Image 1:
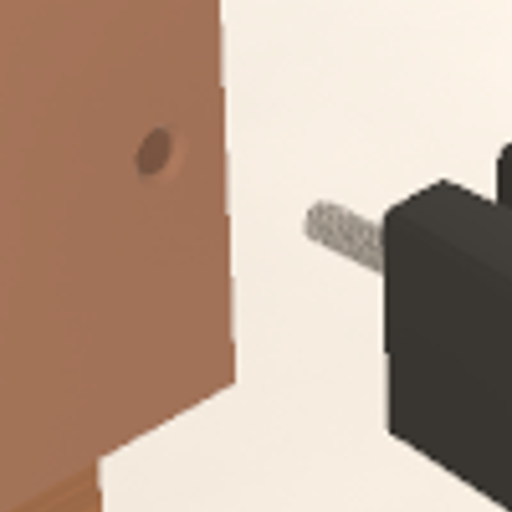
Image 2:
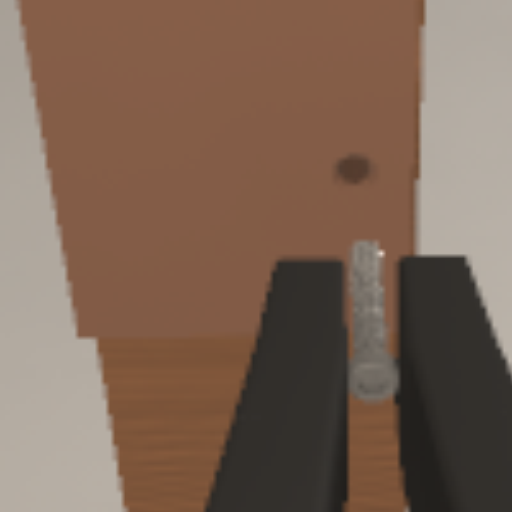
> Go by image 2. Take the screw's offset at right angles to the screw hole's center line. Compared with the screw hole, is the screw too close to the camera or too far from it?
Too close
